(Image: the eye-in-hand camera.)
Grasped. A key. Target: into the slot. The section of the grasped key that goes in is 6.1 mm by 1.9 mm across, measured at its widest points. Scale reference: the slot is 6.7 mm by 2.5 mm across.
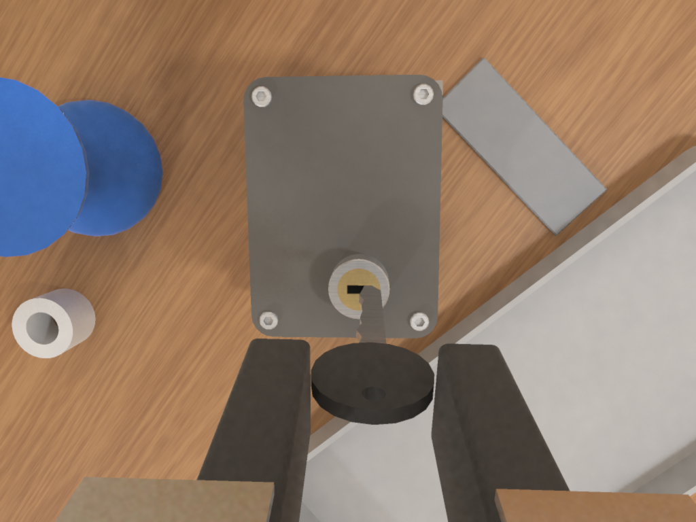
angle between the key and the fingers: 0°
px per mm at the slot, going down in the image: 3.5
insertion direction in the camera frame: [0.05, -0.17, 0.98]
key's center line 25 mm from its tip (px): [370, 336]
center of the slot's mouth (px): [358, 289]
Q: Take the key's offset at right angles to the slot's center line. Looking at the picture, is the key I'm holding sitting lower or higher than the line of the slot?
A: higher
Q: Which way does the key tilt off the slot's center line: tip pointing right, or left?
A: left
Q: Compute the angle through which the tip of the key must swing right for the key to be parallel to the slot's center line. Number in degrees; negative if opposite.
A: +2
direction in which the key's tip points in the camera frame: [0.02, -0.34, 0.94]
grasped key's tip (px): [368, 288]
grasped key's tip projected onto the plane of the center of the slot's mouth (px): [368, 277]
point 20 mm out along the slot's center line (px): [356, 307]
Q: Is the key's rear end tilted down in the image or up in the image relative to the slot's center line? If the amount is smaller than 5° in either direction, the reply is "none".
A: down
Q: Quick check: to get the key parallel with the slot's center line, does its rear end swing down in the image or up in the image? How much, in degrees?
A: 10° up
